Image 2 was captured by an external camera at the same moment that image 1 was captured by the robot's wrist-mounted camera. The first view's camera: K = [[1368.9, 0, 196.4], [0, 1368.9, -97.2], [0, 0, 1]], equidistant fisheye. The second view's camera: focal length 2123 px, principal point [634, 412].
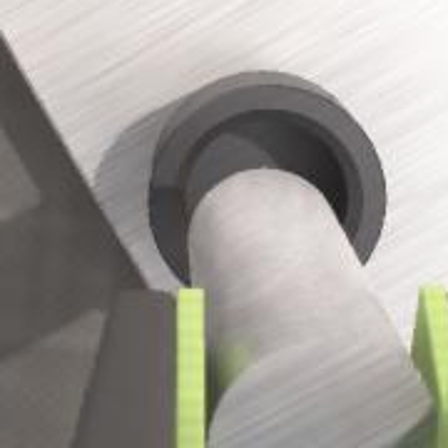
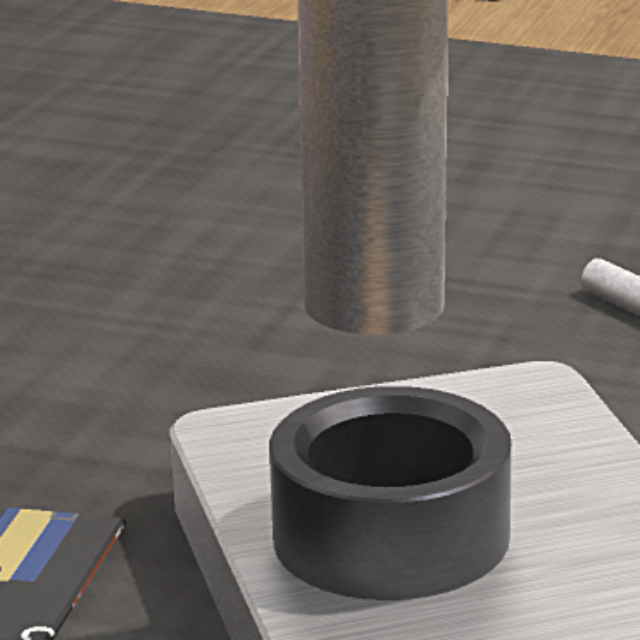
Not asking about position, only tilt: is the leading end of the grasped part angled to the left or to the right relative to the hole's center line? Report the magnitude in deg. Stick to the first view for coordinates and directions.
Left, 1°
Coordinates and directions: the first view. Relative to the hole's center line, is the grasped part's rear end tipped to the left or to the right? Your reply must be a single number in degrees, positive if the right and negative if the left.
1
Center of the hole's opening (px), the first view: [267, 203]
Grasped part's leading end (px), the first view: [263, 241]
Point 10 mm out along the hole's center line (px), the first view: [272, 218]
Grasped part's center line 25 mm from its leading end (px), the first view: [280, 298]
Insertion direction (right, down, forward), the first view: [-0.01, 0.00, 1.00]
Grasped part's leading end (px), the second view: [374, 303]
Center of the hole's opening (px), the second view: [391, 439]
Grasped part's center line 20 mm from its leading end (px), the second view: [373, 172]
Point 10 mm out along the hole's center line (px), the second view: [390, 378]
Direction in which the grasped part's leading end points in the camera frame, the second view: [-0.06, 0.87, 0.48]
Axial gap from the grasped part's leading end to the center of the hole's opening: 21.9 mm
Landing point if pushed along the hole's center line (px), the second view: [376, 438]
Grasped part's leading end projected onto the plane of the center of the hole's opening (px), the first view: [253, 204]
